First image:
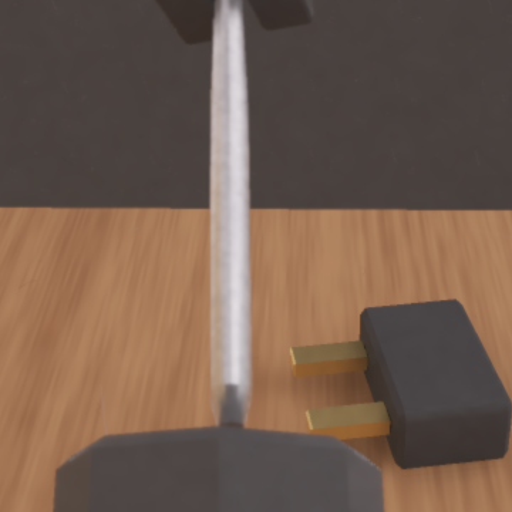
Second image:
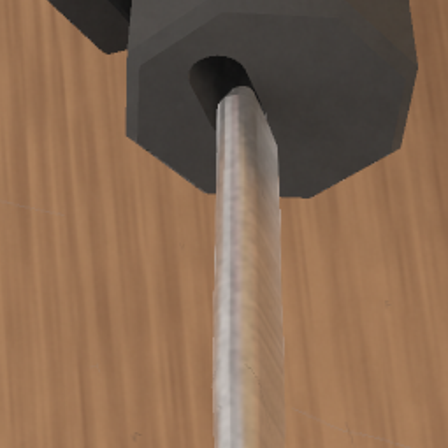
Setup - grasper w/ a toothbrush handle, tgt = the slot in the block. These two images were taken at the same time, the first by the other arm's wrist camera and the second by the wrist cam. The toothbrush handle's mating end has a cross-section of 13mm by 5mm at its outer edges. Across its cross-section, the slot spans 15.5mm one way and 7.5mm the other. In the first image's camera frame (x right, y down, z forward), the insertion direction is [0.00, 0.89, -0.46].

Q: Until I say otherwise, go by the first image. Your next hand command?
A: Move the toothbrush handle 2.7 mm right. Then guide it straight in.
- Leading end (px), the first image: x=231, y=429
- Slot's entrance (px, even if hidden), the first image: x=253, y=450
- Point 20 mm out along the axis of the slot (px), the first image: x=251, y=291
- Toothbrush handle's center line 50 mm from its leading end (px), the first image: x=228, y=73
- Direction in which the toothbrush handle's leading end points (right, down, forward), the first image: [0.00, 0.89, -0.46]
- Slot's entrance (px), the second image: x=227, y=97
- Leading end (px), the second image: x=248, y=107
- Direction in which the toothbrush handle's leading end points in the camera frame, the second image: [-0.02, -0.66, 0.76]
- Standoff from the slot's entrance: 2.5 mm
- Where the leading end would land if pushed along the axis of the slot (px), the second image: x=248, y=93
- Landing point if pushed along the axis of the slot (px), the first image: x=231, y=450
